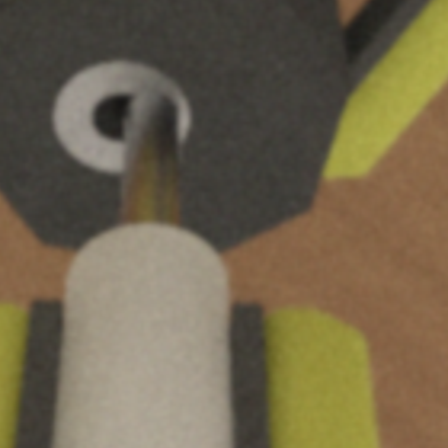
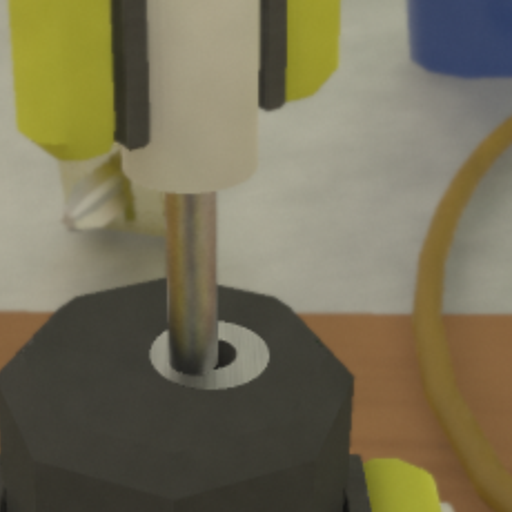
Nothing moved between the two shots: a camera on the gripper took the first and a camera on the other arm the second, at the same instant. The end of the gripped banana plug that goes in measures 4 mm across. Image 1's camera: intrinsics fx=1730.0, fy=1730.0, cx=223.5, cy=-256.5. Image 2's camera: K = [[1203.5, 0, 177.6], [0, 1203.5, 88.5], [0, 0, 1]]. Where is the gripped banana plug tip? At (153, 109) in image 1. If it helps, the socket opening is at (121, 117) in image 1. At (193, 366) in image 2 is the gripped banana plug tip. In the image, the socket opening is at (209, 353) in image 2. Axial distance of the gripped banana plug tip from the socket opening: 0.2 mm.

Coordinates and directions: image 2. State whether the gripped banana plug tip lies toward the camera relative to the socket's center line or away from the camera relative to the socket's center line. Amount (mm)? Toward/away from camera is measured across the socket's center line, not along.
Toward, 2.1 mm
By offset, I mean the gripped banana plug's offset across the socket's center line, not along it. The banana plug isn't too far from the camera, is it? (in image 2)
No, it isn't.
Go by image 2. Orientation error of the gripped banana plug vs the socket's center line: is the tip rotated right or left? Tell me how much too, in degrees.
Right, 1°
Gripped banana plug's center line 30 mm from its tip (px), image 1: (143, 435)
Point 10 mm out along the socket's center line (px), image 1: (115, 207)
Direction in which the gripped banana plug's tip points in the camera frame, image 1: [-0.02, -0.44, 0.90]
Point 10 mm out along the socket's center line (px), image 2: (210, 247)
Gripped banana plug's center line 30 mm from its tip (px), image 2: (187, 12)
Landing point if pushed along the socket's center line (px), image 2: (193, 368)
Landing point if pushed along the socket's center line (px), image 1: (153, 107)
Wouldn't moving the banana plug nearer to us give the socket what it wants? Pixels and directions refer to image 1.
No
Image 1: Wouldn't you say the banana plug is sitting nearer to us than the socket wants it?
Yes
